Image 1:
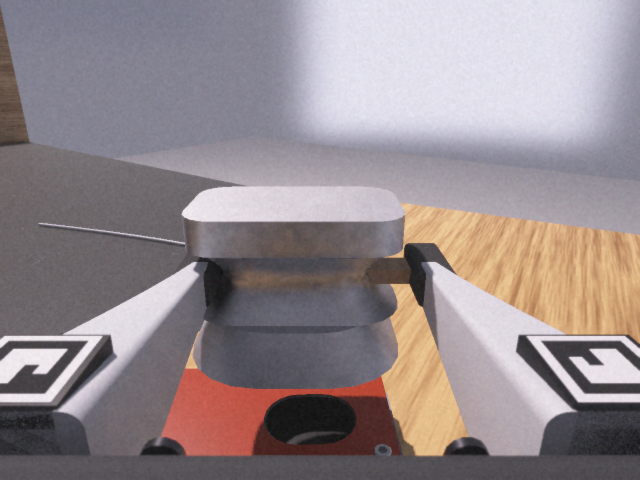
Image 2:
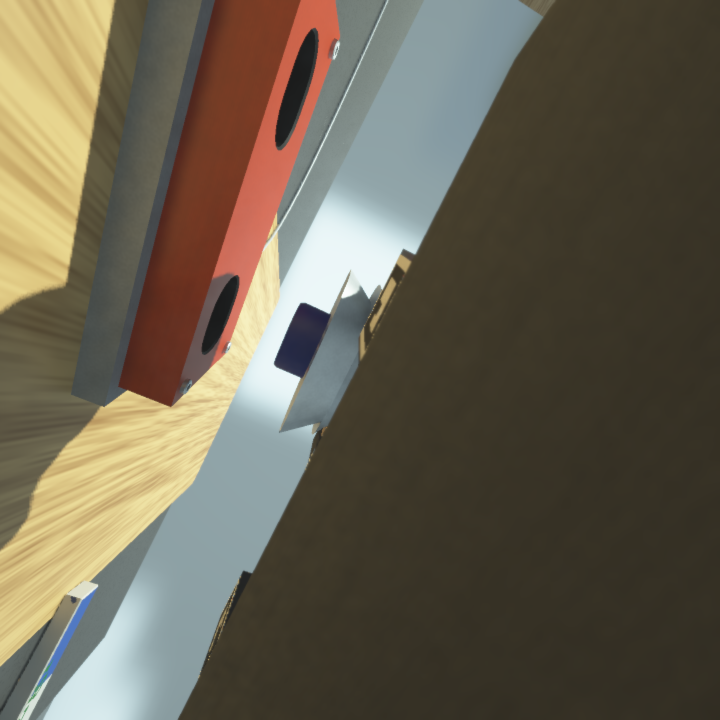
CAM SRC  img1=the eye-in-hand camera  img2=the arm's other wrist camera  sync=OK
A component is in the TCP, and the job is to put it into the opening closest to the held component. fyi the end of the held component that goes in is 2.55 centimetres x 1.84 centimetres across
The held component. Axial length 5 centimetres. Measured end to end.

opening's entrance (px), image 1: x=310, y=417
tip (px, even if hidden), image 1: x=297, y=358
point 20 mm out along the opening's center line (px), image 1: x=309, y=366
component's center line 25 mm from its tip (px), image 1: x=296, y=286
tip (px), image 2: x=287, y=333
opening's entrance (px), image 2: x=221, y=315
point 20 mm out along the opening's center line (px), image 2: x=275, y=339
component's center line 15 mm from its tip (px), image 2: x=326, y=351
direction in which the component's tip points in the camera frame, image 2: [-0.90, -0.40, -0.15]
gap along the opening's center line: 23.0 mm
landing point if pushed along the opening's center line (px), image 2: x=224, y=305
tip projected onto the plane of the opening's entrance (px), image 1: x=298, y=418
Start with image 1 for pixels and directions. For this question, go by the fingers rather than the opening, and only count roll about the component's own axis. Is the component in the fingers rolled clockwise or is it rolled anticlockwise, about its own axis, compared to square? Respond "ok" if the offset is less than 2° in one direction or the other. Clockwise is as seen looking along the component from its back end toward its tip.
ok
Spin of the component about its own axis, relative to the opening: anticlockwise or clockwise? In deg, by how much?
clockwise, 1°
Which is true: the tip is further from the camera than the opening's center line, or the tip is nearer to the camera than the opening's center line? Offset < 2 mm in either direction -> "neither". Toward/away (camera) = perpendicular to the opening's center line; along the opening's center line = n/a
neither
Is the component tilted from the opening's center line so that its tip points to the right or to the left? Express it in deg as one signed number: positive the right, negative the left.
0
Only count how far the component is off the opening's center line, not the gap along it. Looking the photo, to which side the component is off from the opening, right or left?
Left
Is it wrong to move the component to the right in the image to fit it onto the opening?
No
